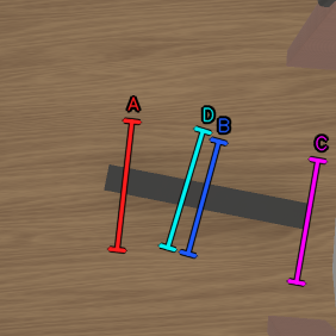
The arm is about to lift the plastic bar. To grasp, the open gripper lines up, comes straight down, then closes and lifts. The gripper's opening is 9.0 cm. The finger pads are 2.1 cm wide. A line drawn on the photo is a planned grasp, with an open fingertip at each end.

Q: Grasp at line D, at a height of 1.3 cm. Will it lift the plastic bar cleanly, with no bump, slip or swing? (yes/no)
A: yes
